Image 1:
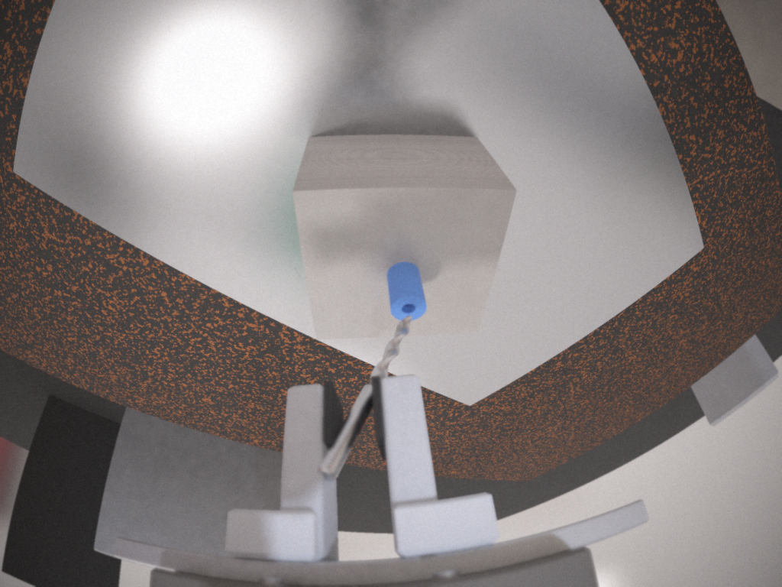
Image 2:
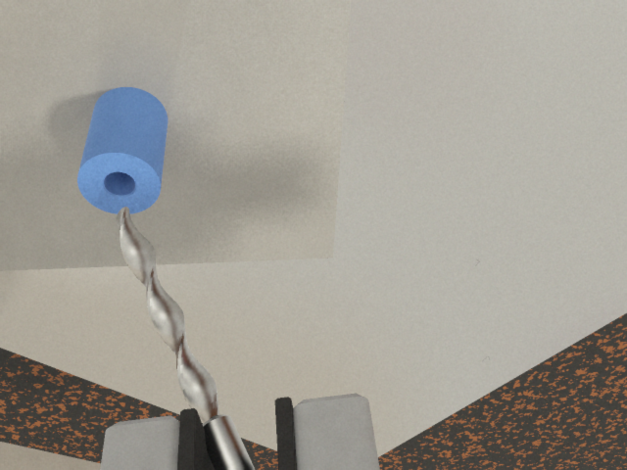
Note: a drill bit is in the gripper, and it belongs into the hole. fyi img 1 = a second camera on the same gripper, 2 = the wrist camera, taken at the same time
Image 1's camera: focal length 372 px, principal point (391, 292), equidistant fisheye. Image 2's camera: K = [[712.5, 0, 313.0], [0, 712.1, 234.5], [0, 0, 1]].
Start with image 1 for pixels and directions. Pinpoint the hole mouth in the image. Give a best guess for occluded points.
(408, 309)
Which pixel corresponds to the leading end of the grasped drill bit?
(408, 320)
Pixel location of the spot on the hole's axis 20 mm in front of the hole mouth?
(415, 351)
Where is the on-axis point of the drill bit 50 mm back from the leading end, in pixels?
(356, 418)
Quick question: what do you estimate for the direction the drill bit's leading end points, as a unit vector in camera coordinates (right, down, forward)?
[0.31, -0.46, 0.83]
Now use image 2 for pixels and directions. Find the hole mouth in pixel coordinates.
(119, 184)
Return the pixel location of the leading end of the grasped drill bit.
(122, 216)
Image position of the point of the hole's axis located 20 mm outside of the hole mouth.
(104, 270)
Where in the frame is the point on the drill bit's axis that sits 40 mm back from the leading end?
(218, 432)
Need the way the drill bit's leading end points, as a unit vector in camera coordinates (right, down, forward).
[-0.46, -0.78, 0.44]
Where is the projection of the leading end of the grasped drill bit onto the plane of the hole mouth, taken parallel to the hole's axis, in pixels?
(126, 189)
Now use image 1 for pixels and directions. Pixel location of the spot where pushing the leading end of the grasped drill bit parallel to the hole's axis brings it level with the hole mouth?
(406, 306)
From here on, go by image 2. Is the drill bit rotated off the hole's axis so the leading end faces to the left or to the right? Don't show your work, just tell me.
Left
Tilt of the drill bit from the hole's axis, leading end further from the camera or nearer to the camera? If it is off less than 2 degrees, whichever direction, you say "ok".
Nearer
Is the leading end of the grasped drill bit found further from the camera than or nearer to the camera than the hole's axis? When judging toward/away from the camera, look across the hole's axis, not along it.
Further
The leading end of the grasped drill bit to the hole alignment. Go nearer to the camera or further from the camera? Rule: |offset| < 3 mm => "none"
none
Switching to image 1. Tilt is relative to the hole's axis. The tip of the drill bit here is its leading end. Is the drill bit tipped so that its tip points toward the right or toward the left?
Its tip points toward the right.
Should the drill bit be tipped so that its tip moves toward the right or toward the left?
Its tip should move toward the left.
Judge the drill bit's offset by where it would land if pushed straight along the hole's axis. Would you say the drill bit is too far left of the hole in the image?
Yes
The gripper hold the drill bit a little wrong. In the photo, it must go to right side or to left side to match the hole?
Right side
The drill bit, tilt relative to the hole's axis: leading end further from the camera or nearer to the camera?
Further
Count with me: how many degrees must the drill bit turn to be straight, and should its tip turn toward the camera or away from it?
19 degrees, toward the camera.
